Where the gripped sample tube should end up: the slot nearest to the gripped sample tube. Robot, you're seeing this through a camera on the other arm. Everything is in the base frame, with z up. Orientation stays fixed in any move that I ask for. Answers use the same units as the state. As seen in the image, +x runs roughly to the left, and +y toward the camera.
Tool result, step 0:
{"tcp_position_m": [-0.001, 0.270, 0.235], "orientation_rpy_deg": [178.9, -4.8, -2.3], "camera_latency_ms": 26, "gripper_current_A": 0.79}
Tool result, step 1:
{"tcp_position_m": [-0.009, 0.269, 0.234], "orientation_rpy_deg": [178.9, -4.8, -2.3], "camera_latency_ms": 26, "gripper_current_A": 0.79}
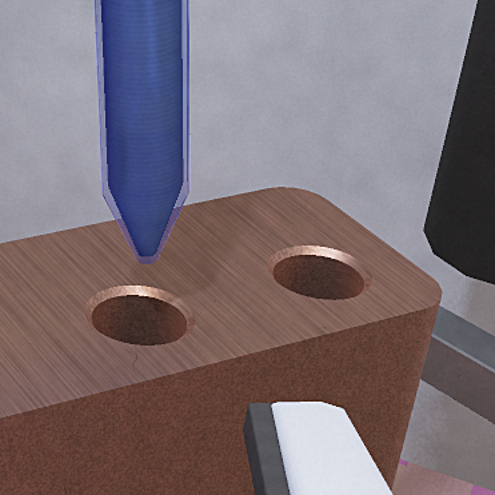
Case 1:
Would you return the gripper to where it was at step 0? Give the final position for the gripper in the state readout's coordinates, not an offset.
[-0.001, 0.270, 0.235]
